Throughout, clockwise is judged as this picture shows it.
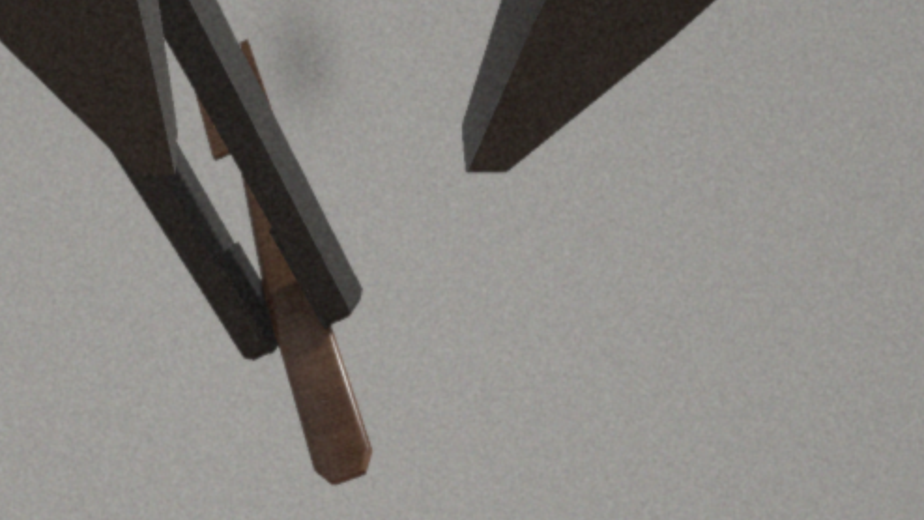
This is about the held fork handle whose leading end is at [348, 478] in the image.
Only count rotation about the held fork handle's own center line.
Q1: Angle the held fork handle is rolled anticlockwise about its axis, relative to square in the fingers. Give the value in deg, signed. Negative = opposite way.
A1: -17
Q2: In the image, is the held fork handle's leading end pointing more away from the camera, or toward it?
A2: Toward
